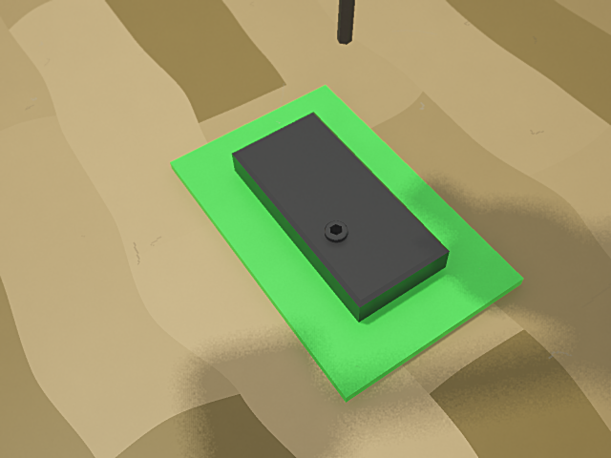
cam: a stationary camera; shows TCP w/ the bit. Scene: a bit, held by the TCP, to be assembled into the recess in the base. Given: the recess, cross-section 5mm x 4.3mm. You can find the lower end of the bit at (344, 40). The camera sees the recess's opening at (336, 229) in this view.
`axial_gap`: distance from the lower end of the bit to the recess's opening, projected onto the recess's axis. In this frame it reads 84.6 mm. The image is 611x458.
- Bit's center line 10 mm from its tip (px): (346, 8)
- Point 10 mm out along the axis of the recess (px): (336, 213)
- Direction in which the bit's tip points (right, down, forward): [-0.01, 0.59, 0.81]
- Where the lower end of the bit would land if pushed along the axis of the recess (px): (341, 226)
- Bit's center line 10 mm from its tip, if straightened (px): (344, 8)

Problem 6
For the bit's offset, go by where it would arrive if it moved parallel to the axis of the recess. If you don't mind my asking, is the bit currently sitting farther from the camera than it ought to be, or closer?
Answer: farther

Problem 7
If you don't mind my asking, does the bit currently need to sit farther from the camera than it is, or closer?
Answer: closer

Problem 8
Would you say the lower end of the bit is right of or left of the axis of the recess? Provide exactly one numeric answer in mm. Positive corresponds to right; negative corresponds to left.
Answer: 1.9

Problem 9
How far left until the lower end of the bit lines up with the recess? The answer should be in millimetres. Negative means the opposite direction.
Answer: 1.9
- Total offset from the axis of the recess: 2.5 mm
